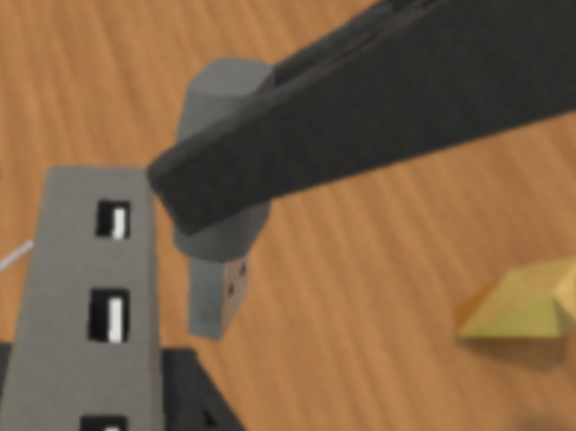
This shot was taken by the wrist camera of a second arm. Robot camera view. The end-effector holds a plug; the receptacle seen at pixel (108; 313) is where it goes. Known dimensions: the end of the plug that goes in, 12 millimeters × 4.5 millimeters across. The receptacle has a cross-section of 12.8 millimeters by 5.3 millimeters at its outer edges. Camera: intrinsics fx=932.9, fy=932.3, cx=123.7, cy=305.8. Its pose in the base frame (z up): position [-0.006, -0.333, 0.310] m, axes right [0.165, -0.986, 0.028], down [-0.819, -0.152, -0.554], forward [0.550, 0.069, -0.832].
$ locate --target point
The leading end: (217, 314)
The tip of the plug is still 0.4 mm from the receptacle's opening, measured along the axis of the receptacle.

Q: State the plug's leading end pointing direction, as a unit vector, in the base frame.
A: [-0.40, -0.10, -0.91]
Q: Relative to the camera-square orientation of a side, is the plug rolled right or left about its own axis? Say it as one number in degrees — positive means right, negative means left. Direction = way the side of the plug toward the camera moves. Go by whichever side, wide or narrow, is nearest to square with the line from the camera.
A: -15
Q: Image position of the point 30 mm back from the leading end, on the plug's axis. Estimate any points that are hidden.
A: (230, 87)
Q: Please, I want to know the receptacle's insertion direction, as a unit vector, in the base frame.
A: [-0.40, -0.06, -0.91]
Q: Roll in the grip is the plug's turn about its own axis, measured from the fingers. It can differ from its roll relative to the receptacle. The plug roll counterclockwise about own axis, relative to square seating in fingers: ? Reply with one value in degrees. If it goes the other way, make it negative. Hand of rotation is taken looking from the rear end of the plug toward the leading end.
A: 3
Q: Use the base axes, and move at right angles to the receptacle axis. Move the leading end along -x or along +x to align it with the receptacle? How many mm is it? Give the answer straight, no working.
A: -x, 2.0 mm
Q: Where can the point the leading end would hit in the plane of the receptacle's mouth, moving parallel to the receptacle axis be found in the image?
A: (217, 317)
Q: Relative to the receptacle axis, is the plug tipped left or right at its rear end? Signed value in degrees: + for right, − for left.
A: -2
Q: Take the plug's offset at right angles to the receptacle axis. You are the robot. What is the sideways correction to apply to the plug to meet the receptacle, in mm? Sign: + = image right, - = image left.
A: -13.9 mm
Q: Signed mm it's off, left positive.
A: -13.9 mm
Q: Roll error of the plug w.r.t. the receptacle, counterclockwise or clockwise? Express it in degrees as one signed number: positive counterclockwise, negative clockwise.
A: -21
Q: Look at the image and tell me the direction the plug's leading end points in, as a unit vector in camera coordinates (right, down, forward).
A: [0.01, 0.84, 0.53]
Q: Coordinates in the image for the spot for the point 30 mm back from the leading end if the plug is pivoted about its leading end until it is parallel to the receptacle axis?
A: (240, 87)
